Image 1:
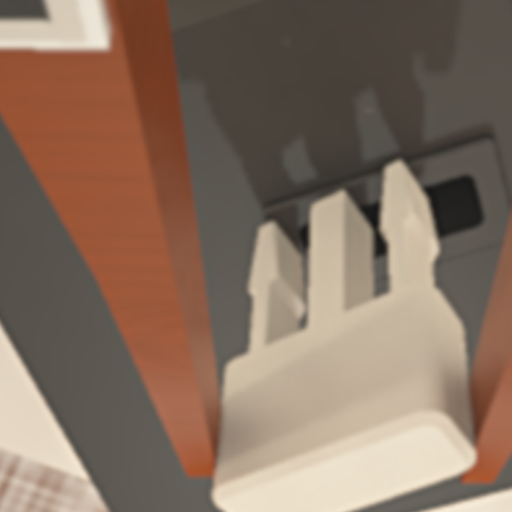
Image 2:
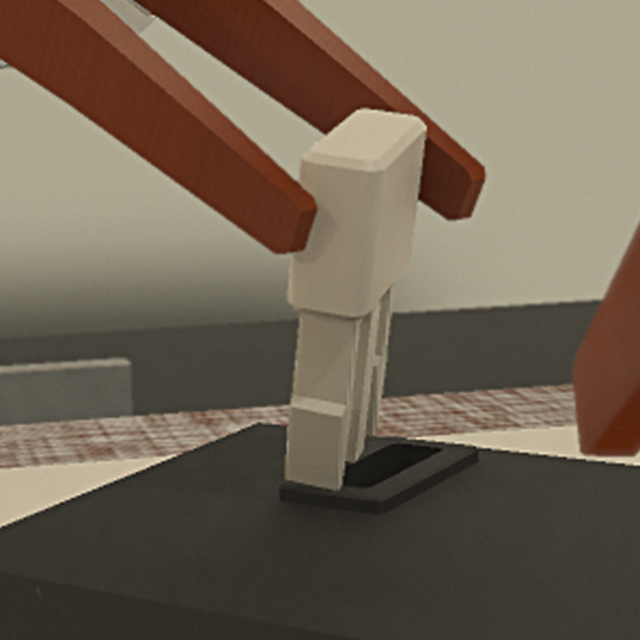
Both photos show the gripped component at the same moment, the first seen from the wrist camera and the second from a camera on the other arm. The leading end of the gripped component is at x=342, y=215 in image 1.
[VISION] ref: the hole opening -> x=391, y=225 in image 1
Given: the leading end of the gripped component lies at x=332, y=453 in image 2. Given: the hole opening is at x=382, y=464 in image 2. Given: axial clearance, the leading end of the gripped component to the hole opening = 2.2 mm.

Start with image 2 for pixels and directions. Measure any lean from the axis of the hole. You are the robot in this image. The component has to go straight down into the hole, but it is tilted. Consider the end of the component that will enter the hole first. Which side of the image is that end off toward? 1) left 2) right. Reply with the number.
1
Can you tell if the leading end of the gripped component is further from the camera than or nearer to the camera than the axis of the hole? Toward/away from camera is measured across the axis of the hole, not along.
Nearer
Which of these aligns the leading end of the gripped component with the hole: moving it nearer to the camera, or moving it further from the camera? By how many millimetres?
Further, 3 mm
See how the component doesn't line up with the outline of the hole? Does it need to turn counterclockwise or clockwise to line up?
clockwise
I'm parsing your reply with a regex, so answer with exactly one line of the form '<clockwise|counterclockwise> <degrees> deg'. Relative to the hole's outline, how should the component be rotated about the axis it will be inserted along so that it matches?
clockwise 13 deg
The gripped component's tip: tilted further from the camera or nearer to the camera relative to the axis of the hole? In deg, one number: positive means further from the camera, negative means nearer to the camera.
11
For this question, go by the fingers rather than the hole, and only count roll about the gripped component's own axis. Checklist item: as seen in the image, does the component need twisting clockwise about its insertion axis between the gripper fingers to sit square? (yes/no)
Yes
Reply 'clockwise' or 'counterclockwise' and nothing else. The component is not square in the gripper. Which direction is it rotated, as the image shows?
counterclockwise
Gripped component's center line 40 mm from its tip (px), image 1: x=341, y=455
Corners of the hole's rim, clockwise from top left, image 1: x=295, y=226, x=473, y=171, x=487, y=224, x=314, y=277
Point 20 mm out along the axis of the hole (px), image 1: x=405, y=303
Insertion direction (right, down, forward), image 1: [-0.02, -0.58, 0.81]
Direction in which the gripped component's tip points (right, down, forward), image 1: [0.03, -0.74, 0.67]
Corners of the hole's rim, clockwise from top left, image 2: x=313, y=481, x=394, y=442, x=446, y=448, x=368, y=489
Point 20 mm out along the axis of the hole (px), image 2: x=380, y=318
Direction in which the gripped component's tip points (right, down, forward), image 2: [-0.05, 0.93, 0.36]
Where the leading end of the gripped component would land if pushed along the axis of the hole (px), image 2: x=332, y=469
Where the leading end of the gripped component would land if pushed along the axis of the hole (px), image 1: x=341, y=207
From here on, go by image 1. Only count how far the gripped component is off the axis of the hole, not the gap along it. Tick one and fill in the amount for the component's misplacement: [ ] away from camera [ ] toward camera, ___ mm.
Toward camera, 4 mm
